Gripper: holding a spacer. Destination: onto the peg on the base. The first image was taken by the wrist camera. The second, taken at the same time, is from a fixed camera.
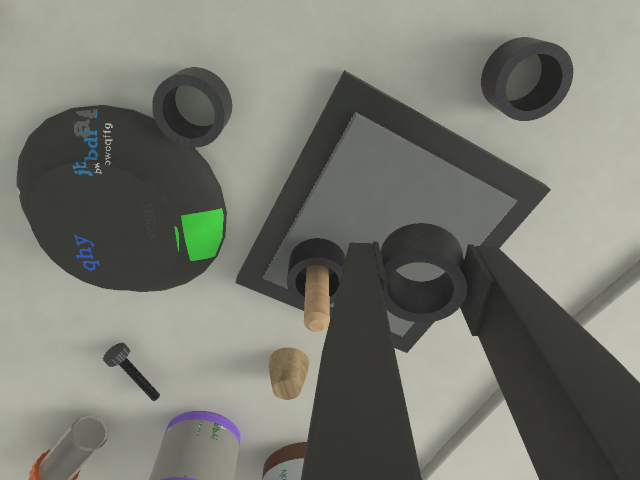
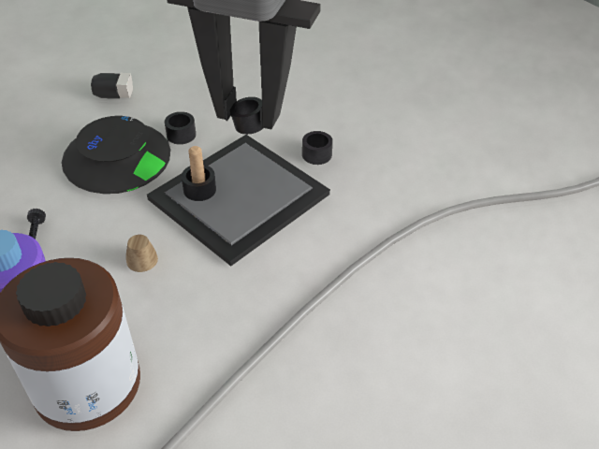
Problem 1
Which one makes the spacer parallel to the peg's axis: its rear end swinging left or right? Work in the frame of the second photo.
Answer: Right
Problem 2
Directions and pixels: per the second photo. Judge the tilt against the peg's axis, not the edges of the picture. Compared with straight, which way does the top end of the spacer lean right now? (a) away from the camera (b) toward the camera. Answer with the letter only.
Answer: a
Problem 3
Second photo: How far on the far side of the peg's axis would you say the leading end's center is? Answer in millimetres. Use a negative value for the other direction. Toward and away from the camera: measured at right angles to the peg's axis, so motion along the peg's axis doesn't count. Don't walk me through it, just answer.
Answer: 15.8
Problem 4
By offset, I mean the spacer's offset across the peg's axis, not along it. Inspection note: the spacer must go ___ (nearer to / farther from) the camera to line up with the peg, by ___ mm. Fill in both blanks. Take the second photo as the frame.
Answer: Nearer to, 15.8 mm
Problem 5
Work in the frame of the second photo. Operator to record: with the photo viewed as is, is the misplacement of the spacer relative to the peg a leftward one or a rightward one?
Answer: Rightward
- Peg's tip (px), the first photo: [316, 325]
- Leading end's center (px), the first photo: [420, 257]
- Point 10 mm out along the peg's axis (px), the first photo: [316, 347]
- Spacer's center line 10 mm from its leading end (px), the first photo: [420, 278]
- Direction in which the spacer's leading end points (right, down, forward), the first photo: [0.21, -0.54, 0.82]
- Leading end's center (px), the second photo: [251, 124]
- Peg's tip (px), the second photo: [194, 148]
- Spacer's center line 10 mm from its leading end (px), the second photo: [248, 112]
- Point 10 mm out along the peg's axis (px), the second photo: [193, 136]
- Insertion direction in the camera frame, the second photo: [-0.01, 0.69, 0.72]
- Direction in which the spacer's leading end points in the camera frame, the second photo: [0.19, 0.70, 0.69]
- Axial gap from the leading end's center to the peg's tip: 4.9 mm
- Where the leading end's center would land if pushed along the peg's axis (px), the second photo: [251, 129]
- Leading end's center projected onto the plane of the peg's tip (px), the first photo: [417, 249]
